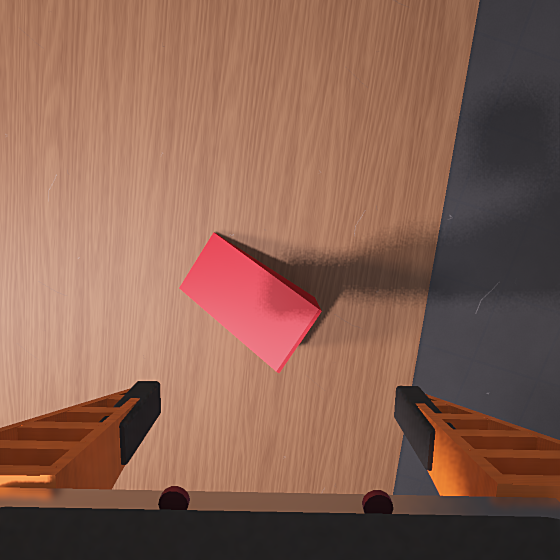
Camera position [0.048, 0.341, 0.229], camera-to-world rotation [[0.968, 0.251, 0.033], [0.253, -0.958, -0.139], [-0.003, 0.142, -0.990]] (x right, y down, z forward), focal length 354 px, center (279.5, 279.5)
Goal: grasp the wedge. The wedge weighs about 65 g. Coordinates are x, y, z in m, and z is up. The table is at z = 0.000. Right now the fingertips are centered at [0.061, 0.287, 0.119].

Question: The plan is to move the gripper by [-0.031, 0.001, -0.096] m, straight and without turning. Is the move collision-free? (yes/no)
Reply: no

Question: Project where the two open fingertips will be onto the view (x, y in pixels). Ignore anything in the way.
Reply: [165, 307] and [294, 309]

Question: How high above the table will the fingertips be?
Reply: 0.022 m

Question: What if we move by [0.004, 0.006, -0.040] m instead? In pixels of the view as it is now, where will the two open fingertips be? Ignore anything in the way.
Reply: [203, 344] and [378, 347]

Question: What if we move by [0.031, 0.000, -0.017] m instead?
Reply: [256, 395] and [458, 399]

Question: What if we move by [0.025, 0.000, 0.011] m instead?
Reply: [230, 434] and [485, 439]

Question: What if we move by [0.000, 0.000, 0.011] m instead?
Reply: [148, 414] and [406, 419]
